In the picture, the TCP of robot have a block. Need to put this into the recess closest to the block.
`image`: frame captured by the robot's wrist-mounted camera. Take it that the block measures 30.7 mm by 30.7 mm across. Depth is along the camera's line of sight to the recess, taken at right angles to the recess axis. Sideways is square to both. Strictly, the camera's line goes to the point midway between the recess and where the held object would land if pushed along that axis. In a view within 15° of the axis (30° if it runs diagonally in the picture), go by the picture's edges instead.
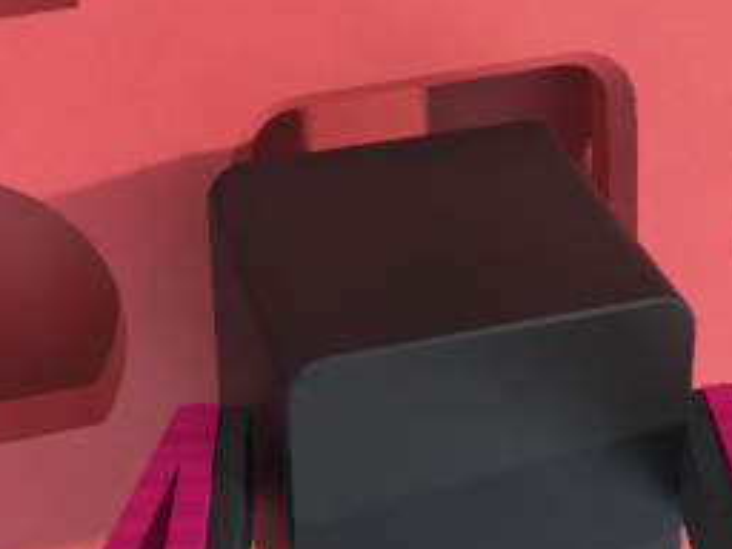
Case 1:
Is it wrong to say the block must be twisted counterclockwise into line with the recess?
No
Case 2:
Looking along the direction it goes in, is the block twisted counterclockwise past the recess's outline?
No.
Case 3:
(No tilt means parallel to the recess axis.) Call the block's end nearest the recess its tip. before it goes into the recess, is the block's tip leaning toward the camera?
yes
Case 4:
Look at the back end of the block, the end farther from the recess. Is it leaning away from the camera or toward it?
Away
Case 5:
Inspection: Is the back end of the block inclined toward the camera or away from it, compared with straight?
The back end is inclined 3.1° away from the camera.
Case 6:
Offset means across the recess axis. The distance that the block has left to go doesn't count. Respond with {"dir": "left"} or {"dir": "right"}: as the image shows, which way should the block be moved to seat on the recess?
{"dir": "right"}
